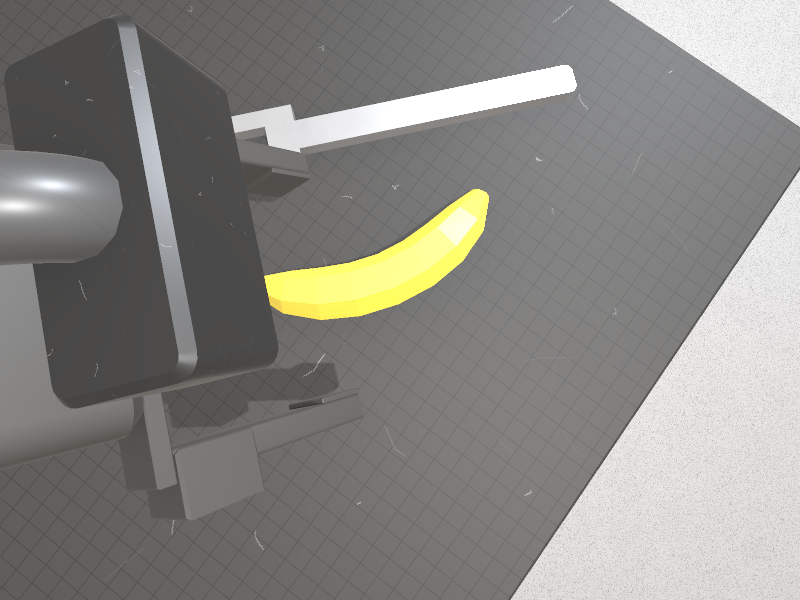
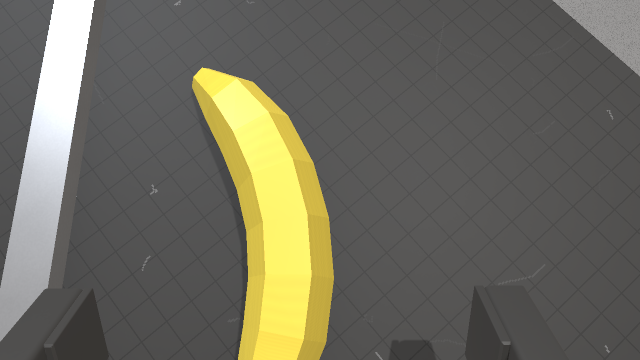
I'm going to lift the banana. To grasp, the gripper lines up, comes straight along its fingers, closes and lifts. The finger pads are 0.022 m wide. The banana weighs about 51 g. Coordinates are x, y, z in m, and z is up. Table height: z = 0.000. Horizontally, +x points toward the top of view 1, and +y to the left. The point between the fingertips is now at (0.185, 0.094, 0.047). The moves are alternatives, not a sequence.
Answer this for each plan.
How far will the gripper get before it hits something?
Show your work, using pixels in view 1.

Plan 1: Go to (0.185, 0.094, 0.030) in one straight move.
Path of the gripper's tip: (317, 287) to (323, 292)
Height above the table: 0.047 m to 0.030 m
Nothing is in the way.
Answer: All the way

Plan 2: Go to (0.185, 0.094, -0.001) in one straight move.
Path of the gripper's tip: (317, 287) to (332, 300)
Height above the table: 0.047 m to -0.001 m
After 0.041 m, a finger hits the table at (336, 392).
Answer: About 0.041 m

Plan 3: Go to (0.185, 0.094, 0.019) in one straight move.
Path of the gripper's tip: (317, 287) to (326, 295)
Height above the table: 0.047 m to 0.019 m
Nothing is in the way.
Answer: All the way

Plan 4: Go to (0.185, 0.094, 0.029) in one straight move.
Path of the gripper's tip: (317, 287) to (323, 292)
Height above the table: 0.047 m to 0.029 m
Nothing is in the way.
Answer: All the way
